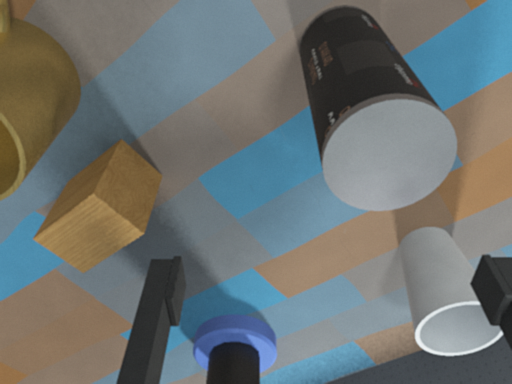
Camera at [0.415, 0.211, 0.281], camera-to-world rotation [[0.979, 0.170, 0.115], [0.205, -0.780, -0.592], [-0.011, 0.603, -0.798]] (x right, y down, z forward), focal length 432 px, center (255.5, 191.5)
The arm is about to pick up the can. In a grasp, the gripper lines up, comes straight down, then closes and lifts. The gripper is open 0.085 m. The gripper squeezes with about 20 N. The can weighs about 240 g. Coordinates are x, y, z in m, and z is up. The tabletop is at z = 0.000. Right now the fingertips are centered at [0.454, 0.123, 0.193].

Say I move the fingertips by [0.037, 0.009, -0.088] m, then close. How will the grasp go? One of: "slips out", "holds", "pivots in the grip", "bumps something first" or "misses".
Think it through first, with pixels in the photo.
Open fingertips: [294, 124] and [482, 122]
Their height above the table: 0.105 m
Way in: clear.
The fingers overlap it by 0.029 m from their tips.
Width at the pads: 0.053 m
Once gripped, the pads press on it head-on.
Weight: about 240 g
Center of mass: [358, 91], 0.002 m horizontally from the middle of where it's gripped
The pads can hold that.
Answer: holds

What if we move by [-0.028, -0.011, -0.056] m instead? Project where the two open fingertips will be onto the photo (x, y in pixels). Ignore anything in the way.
[133, 174] and [343, 172]

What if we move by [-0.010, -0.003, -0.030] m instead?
[166, 208] and [409, 206]

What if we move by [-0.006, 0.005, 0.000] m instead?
[165, 255] and [465, 253]
